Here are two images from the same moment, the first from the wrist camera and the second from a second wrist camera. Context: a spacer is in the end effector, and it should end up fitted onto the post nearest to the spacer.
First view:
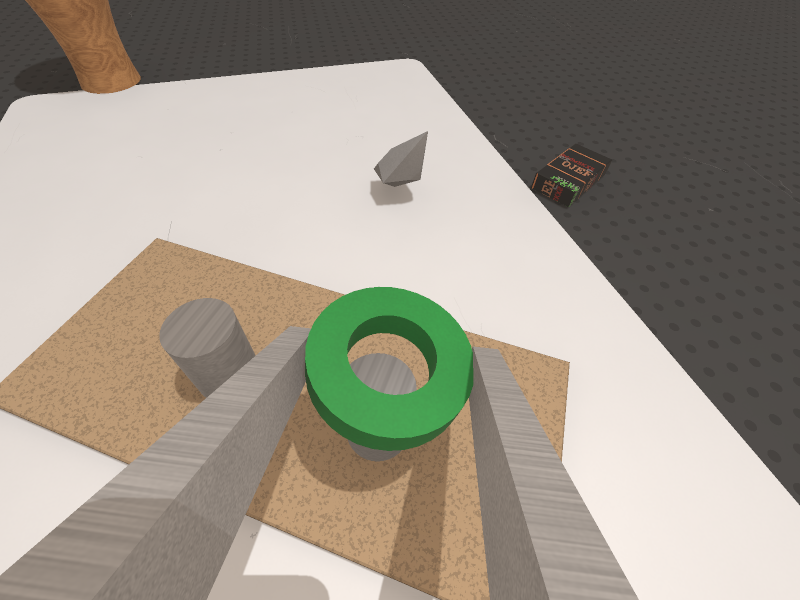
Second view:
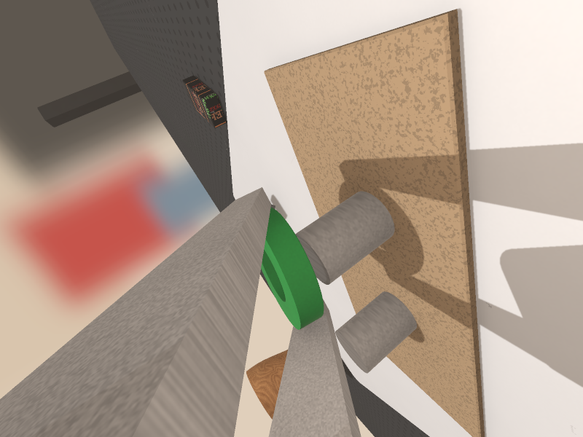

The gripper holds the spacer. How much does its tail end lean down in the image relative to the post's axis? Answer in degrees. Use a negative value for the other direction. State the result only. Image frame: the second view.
-8
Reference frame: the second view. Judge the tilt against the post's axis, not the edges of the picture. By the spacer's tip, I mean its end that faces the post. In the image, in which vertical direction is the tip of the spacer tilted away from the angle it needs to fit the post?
Down
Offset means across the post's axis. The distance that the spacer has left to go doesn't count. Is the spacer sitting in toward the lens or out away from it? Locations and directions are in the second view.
out
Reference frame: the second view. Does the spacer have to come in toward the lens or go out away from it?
in
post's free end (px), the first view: (377, 387)
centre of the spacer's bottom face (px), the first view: (387, 368)
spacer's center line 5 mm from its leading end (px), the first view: (390, 359)
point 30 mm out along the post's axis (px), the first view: (376, 326)
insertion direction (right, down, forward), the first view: [-0.03, 0.63, 0.78]
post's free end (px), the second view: (310, 259)
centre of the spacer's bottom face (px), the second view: (292, 261)
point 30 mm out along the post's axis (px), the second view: (239, 310)
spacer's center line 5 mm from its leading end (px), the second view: (279, 267)
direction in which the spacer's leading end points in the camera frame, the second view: [0.88, -0.39, 0.29]
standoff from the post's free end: 5.6 mm
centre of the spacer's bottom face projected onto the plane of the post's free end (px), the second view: (304, 252)
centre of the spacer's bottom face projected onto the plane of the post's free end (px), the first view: (387, 378)
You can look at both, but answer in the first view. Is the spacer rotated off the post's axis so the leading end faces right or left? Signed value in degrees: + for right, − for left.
-9
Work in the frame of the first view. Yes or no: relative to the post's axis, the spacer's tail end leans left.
no
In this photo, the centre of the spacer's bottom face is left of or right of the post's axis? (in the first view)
right
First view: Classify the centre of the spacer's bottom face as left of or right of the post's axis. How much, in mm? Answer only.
right, 2.7 mm
